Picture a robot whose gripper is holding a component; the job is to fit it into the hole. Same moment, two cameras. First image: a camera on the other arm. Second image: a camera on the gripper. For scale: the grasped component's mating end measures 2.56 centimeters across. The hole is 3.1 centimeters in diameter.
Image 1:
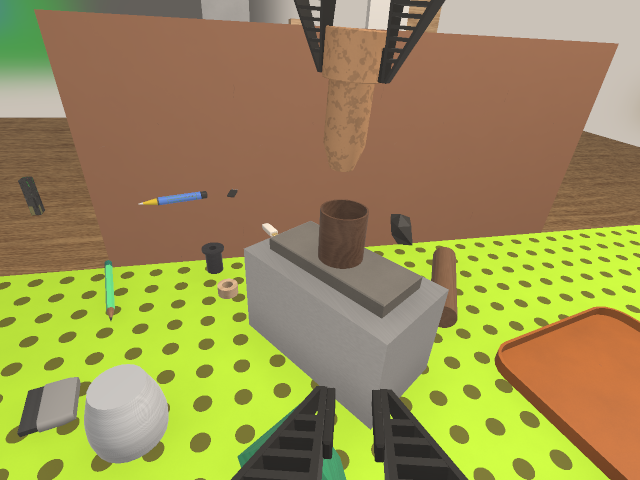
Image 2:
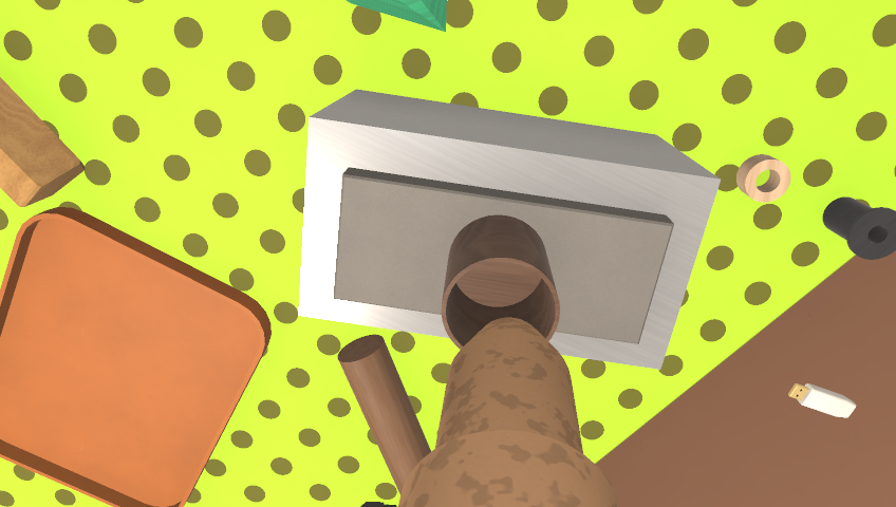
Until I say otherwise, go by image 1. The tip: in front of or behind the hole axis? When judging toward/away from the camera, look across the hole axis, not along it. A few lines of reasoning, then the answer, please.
Image 1: tip at (341, 167), hole at (344, 209)
Image 2: tip at (509, 347), hole at (500, 312)
Let g be the gap along the axis, d the offset away from image 1's camera, and s the offset to the right in image 1
s ≈ -4.4 mm
In image 1 it looks 25.9 mm out along the axis: 0.91 g + 0.42 d = 25.9
In image 2 it looks 8.0 mm out along the axis: 0.45 g + 0.8 d + 0.4 s = 8.0
Solving: g = 30.8 mm, d = -5.1 mm
Answer: In front
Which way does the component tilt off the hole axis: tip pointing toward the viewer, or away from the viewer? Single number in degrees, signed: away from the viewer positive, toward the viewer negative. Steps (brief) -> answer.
If it were straight, the component would be seen about 71° from end-on
It's seen about 70° from end-on
Its tail end leans 71 - 70 = 1° toward the viewer, so its tip points away from the viewer
Answer: 1
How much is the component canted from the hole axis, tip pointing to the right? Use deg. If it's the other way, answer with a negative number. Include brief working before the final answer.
Tip at (341, 167)
50 mm back along its center line: (351, 81)
If it were straight, that would be at (348, 81)
The difference has a component of 3.4 px to the right
At about 1.8 px/mm, that's 3.4 / 1.8 = 1.9 mm
Its tail end leans asin(1.9 / 50) = 2° that way, so its tip points to the left
Answer: -2
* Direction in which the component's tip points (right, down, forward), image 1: [-0.08, 0.85, 0.52]
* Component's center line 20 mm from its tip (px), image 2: (508, 397)
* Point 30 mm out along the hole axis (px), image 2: (503, 370)
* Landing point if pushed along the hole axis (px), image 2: (504, 290)
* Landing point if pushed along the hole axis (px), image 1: (337, 212)
